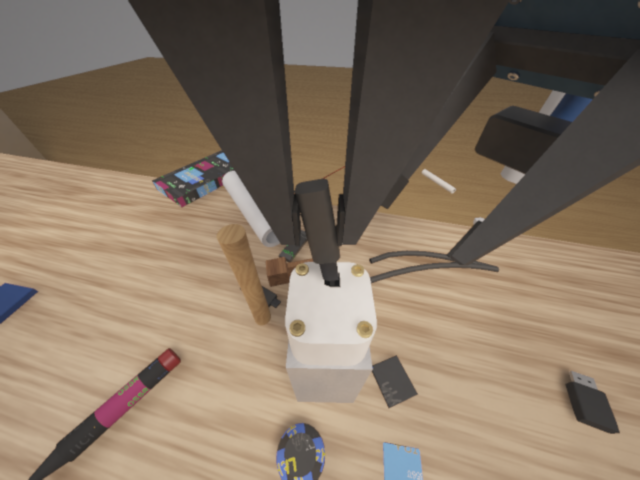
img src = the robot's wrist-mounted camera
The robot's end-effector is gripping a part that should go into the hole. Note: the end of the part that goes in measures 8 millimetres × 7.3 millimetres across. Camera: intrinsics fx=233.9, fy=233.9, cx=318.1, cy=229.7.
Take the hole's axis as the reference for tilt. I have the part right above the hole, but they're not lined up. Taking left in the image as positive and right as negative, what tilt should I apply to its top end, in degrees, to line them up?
-11°
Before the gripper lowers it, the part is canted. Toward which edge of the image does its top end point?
Left
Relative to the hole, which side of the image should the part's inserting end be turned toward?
Left
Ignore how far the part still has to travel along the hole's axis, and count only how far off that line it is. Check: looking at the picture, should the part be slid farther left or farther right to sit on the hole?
Farther right
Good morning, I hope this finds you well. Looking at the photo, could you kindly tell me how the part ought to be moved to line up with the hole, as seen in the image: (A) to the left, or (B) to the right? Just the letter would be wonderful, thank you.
B
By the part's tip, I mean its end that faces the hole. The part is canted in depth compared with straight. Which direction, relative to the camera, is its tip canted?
Toward the camera
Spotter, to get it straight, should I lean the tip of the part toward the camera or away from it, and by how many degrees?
Away from the camera, 8°
